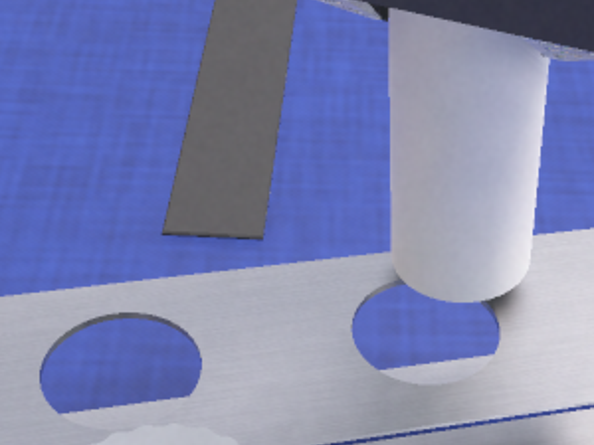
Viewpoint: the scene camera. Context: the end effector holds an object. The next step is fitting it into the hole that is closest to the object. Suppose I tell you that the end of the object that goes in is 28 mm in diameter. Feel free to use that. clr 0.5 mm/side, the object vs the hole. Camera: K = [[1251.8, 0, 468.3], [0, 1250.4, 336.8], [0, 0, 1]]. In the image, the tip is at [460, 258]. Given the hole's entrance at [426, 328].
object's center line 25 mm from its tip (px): [464, 159]
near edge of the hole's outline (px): [420, 384]
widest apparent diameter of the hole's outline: 148 px
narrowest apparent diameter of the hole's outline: 106 px
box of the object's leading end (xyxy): [398, 218, 522, 301]
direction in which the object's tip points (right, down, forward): [-0.04, 0.70, 0.71]
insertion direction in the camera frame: [-0.08, 0.69, 0.72]
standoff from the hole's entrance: 4 mm
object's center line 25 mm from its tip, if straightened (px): [471, 160]
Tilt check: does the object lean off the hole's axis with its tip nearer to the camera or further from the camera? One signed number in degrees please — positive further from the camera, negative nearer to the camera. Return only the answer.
-1
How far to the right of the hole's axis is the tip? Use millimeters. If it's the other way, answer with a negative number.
+5
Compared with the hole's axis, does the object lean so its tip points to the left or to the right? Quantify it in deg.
3 degrees right
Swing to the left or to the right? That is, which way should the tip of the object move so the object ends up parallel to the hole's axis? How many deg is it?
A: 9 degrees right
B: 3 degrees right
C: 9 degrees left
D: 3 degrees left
D
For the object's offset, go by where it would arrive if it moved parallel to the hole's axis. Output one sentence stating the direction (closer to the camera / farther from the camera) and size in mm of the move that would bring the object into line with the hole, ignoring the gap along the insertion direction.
Move it 17 mm closer to the camera.
